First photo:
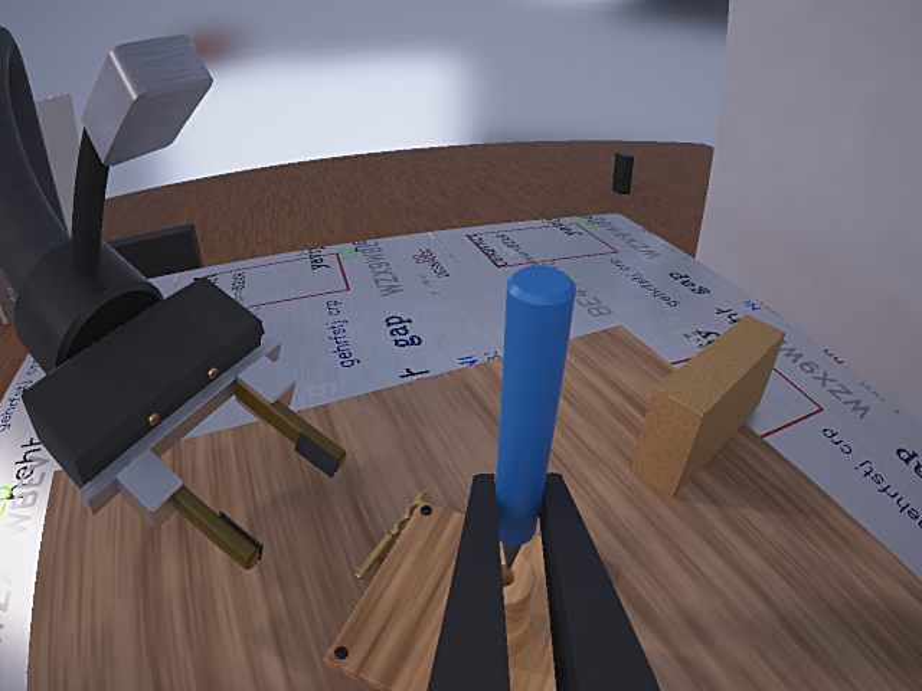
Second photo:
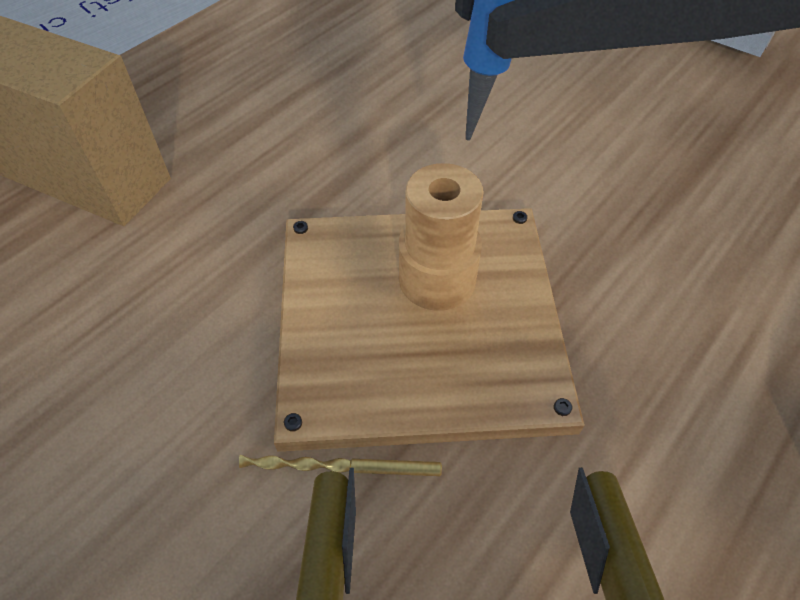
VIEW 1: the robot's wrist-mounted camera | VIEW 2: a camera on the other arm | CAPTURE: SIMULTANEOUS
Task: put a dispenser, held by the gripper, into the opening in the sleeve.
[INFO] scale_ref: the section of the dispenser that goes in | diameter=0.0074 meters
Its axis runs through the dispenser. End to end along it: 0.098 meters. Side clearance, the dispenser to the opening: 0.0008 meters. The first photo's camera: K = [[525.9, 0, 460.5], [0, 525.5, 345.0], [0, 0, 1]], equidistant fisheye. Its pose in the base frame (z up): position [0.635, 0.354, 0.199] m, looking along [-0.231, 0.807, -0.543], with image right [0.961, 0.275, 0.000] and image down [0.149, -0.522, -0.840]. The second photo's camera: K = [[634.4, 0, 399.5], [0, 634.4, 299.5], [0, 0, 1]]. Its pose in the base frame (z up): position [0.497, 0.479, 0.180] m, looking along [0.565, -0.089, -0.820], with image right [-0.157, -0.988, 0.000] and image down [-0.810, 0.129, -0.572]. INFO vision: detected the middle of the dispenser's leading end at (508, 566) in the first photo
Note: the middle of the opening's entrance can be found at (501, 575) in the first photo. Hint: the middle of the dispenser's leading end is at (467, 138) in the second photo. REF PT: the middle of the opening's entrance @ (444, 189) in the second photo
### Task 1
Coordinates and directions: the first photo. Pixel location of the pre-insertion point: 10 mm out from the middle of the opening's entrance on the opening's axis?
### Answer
(503, 558)
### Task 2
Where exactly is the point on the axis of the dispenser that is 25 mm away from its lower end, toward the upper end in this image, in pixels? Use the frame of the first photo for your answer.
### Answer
(514, 524)
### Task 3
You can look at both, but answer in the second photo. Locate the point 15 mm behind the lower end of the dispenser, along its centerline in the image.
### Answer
(479, 90)
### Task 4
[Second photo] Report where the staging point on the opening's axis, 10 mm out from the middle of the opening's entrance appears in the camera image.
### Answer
(446, 162)
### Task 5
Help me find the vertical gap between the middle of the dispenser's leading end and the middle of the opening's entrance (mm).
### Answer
15.3
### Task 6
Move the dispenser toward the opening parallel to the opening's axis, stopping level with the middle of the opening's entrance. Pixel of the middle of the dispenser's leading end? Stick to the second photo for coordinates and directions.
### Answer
(463, 180)
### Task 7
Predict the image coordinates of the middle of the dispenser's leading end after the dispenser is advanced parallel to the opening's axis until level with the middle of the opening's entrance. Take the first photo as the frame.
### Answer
(505, 592)
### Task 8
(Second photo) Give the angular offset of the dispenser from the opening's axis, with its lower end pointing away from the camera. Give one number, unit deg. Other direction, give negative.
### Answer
-2.8
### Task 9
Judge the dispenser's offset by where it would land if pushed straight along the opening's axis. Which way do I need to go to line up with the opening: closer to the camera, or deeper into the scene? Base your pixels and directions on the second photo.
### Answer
Closer to the camera.
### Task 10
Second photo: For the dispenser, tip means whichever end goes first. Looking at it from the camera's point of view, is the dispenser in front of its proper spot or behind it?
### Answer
behind
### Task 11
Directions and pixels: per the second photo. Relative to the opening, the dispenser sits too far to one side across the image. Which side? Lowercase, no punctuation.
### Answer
right
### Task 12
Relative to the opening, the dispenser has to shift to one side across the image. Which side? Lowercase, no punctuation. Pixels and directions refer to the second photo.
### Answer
left
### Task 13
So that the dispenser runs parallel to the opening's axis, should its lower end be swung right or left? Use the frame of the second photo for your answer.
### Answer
Right
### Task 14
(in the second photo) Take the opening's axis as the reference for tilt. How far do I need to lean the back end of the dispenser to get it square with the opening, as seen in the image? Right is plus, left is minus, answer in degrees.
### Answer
-5.8°
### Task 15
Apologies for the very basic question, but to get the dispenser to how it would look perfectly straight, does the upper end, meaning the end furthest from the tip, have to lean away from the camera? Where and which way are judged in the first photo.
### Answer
Yes
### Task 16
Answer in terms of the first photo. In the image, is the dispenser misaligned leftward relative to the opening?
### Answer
No
